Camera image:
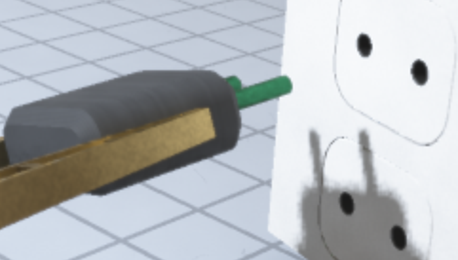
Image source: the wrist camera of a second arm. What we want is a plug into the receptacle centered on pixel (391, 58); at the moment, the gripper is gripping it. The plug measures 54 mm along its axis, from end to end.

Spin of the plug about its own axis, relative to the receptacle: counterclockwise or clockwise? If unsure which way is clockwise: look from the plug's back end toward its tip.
counterclockwise
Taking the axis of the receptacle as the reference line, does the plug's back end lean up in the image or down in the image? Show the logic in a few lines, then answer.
Tip at (262, 83)
50 mm back along its center line: (61, 148)
If it were straight, that would be at (50, 116)
The difference has a component of 32.5 px down in the image
At about 5.08 px/mm, that's 32.5 / 5.08 = 6.4 mm
Its back end leans asin(6.4 / 50) = 7° that way, so its tip points up in the image
Answer: down
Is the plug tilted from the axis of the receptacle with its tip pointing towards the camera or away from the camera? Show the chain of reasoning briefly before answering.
If it were straight, the plug would be seen about 57° from end-on
It's seen about 55° from end-on
Its back end leans 57 - 55 = 2° towards the camera, so its tip points away from the camera
Answer: away
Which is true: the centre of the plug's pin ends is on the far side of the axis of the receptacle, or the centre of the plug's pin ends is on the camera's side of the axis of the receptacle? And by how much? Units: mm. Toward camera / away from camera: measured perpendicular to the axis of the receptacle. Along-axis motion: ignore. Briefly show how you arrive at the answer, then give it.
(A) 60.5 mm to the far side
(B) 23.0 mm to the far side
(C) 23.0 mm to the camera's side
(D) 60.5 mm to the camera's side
Tip at (262, 83), receptacle at (391, 58)
Gap along the axis ≈ 19.0 mm
Pushed straight in, it lands at (330, 73)
Its miss has a component of 62.5 px away from the camera
Scale that way ≈ 2.72 px/mm
Offset = 62.5 / 2.72 = 23.0 mm
Answer: B
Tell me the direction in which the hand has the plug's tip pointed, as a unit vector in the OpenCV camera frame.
[0.74, -0.26, 0.62]
